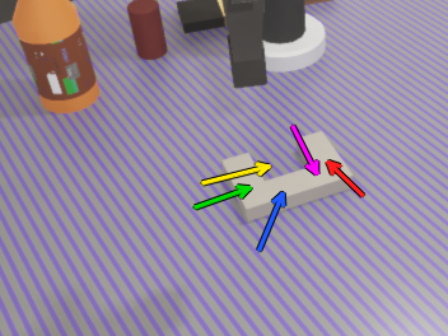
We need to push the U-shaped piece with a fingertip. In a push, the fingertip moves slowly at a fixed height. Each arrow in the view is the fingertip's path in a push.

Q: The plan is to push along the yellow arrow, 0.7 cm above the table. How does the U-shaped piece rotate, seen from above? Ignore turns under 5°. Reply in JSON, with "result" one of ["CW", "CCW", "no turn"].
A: {"result": "CW"}
